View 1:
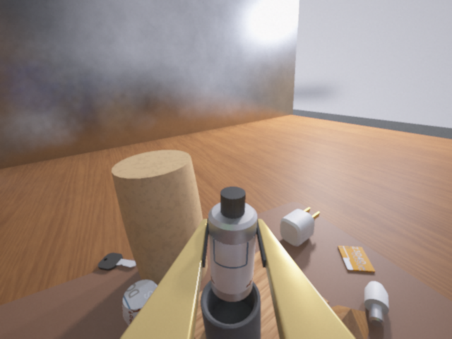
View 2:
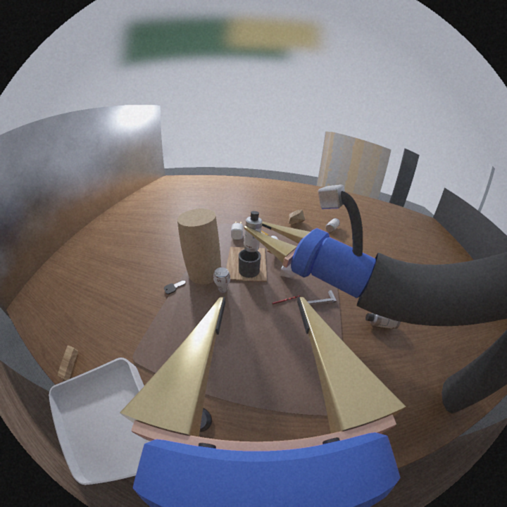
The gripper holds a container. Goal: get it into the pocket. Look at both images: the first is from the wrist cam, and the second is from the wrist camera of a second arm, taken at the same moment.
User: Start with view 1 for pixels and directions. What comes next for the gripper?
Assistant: Tilt the container's back end 4 degrees left, pivoting on its lower end. Then slide it straight in.
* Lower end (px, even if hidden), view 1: [231, 283]
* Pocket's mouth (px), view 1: [230, 296]
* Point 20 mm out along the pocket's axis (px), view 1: [228, 275]
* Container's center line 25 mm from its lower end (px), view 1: [232, 254]
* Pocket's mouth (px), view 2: [249, 254]
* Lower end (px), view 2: [251, 248]
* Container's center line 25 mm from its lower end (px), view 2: [252, 236]
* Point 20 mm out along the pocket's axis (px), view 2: [250, 245]
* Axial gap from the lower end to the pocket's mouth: 0.015 m
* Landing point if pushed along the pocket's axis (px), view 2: [251, 254]
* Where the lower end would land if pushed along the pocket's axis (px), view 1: [232, 299]
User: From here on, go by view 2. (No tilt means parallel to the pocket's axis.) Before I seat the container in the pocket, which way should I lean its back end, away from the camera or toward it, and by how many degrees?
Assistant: Toward the camera, by 3 degrees.
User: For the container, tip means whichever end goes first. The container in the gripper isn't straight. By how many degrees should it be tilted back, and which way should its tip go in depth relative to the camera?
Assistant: 3°, tip away from the camera
